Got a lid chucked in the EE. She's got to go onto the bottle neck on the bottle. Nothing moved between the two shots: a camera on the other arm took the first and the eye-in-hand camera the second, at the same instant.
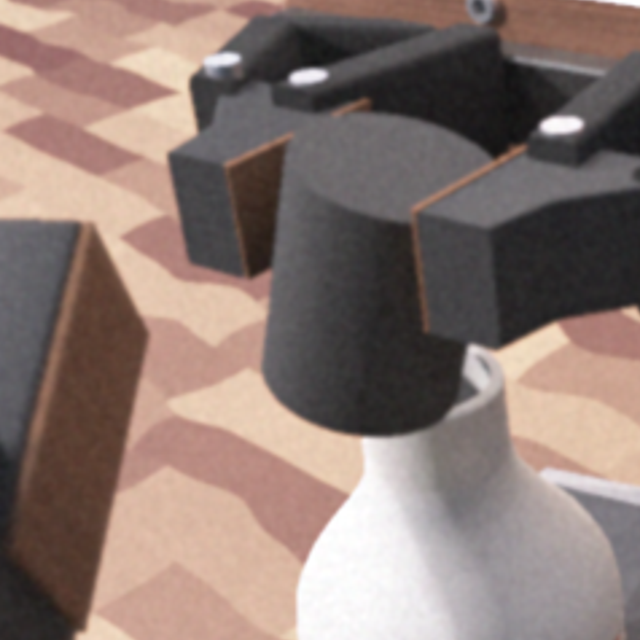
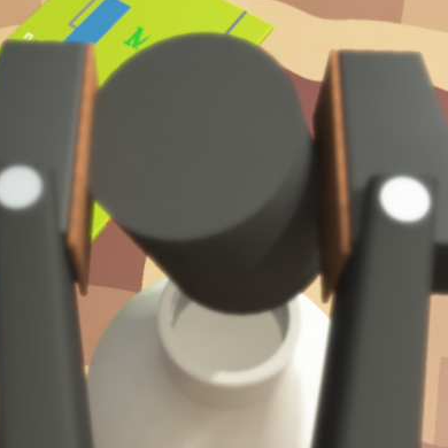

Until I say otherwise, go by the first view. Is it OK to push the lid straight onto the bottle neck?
No. Swing the lid's upper end 16° to the left and 6° further from the camera, pivoting on its lower end. Move the lid 8.6 mm to the right and 6.3 mm further from the camera. Then guide it straight on.
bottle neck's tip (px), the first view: [429, 378]
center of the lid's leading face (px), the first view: [361, 377]
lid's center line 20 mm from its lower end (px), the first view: [383, 243]
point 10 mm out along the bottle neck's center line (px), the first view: [419, 313]
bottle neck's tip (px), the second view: [230, 314]
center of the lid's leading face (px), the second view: [245, 227]
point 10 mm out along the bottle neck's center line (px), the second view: [233, 284]
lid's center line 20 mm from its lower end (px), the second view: [210, 169]
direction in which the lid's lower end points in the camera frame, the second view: [0.27, 0.41, 0.87]
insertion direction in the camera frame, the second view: [0.01, 0.52, 0.85]
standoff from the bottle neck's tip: 5.6 mm
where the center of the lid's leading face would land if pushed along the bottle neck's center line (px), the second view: [242, 245]
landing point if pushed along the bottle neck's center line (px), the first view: [367, 414]

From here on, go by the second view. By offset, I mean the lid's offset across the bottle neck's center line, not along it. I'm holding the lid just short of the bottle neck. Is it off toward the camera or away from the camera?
It's off away from the camera.

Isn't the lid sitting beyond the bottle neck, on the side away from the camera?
Yes

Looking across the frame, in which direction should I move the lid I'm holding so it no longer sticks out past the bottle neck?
To the left.

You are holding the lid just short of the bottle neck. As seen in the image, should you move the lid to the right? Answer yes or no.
No
